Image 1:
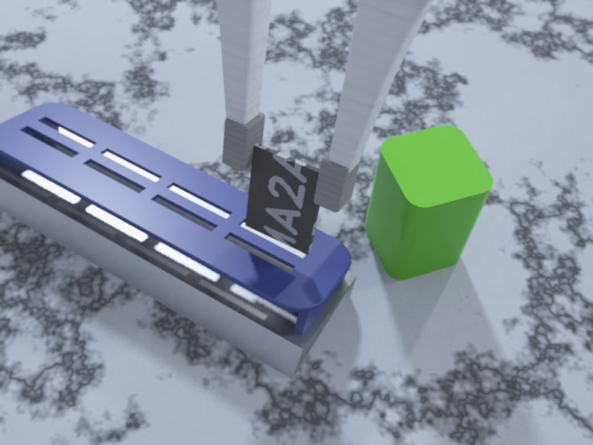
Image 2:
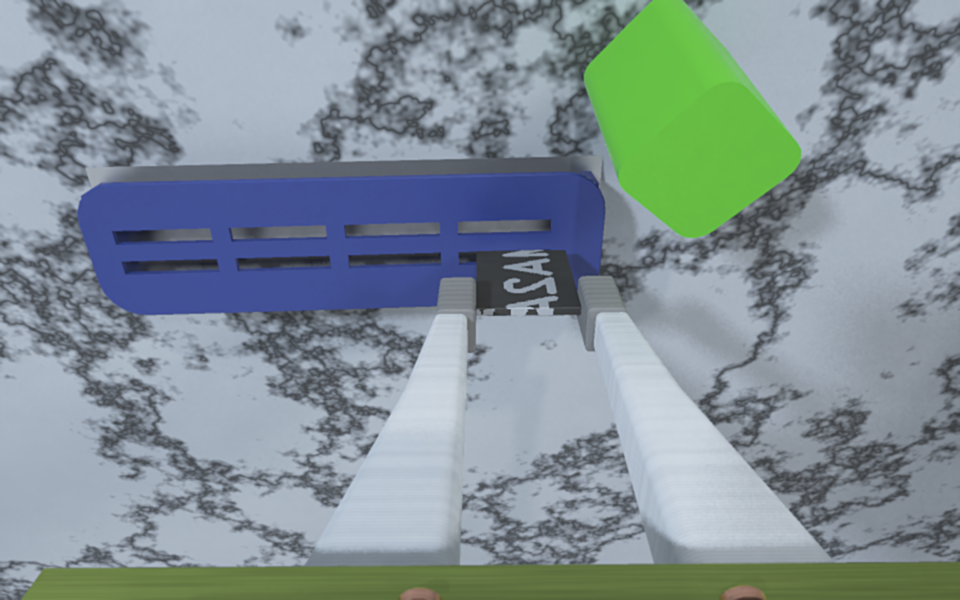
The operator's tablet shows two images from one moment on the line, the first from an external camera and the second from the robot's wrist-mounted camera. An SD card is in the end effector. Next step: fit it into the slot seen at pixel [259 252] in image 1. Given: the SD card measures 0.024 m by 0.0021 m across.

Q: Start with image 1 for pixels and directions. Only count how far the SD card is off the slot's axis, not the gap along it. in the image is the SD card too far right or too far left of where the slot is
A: too far right
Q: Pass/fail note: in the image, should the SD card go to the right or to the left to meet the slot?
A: To the left
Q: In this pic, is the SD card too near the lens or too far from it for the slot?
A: Too far
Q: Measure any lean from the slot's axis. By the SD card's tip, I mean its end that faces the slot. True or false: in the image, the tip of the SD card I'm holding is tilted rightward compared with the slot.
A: True
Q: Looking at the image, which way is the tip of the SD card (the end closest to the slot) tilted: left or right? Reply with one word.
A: right
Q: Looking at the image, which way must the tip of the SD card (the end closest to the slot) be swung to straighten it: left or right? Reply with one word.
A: left
